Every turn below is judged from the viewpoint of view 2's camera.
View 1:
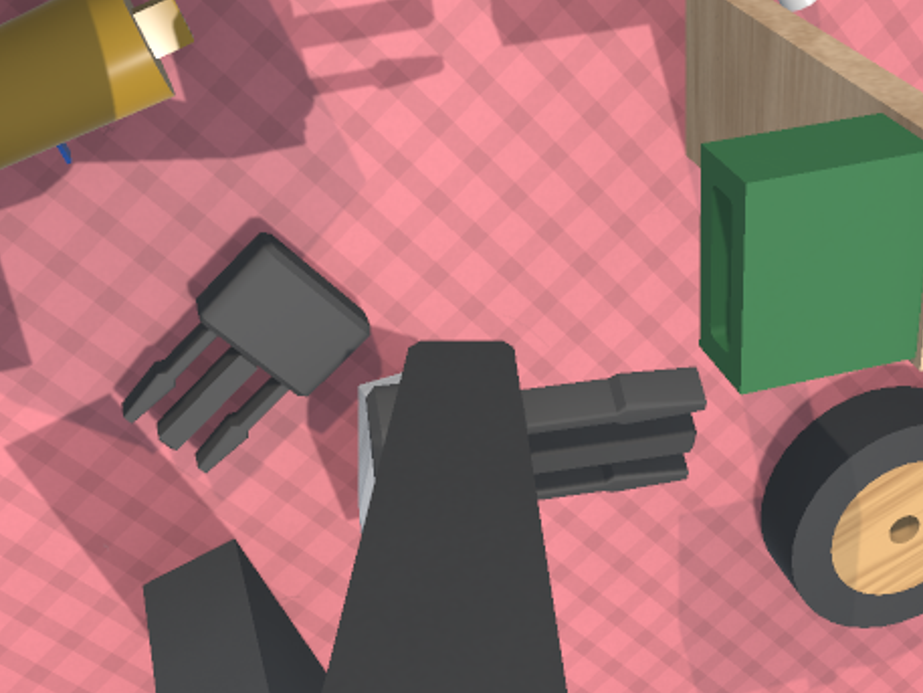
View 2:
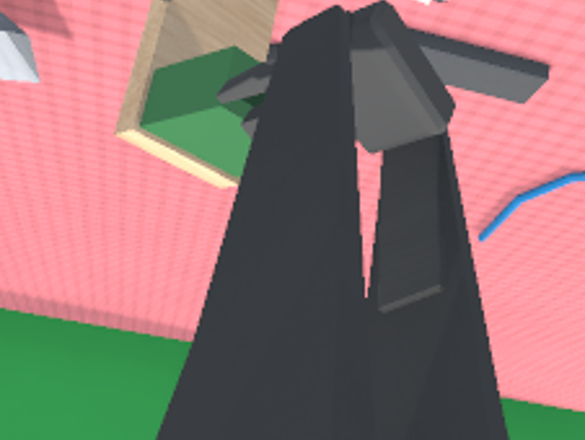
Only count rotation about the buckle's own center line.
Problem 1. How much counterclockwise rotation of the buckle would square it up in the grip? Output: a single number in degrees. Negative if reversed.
15
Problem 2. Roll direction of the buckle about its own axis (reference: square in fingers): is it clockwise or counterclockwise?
clockwise
